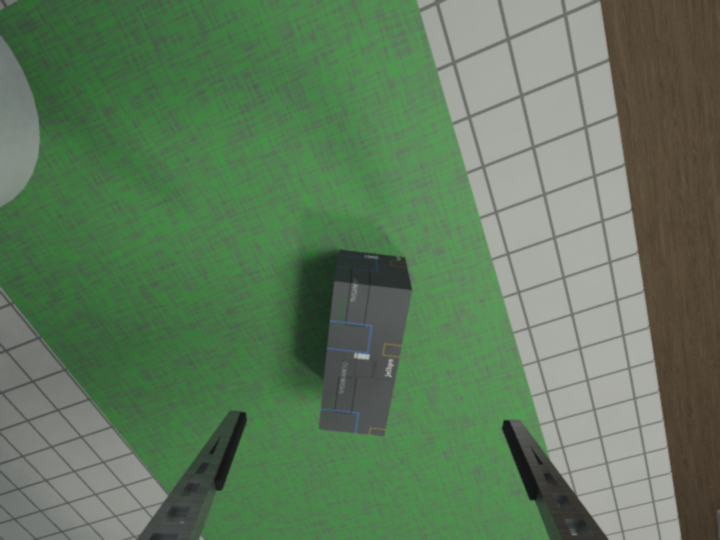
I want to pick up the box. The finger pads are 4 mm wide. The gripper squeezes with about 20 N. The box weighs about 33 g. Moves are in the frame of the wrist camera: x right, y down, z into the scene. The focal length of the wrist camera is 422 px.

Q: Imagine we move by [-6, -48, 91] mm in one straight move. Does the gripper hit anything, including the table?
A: Yes

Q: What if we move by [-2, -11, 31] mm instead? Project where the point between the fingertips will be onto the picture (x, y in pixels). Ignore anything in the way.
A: [367, 368]

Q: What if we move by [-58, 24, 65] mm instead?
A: [258, 421]

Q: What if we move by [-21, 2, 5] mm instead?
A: [317, 420]

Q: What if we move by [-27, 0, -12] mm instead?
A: [293, 432]

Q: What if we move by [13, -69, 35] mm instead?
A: [402, 235]

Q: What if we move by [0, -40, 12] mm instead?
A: [373, 306]

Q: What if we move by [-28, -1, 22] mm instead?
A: [305, 397]

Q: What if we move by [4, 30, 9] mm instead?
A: [383, 491]
